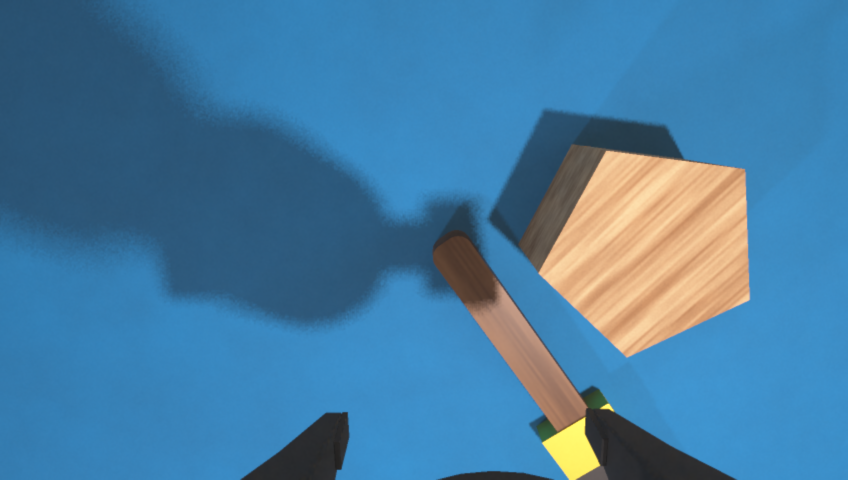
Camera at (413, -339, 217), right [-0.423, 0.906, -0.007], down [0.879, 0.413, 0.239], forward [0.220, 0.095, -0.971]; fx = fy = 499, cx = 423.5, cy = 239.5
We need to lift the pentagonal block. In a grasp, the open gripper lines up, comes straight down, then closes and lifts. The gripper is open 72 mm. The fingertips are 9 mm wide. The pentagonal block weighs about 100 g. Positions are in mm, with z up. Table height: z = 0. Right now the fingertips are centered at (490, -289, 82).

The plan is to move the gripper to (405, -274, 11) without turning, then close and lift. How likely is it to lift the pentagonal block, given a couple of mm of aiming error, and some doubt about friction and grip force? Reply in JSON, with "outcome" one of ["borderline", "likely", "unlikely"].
{"outcome": "unlikely"}

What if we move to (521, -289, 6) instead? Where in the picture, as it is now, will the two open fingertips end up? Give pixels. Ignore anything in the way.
(347, 380) and (502, 377)

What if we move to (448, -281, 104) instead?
(431, 353) and (724, 348)
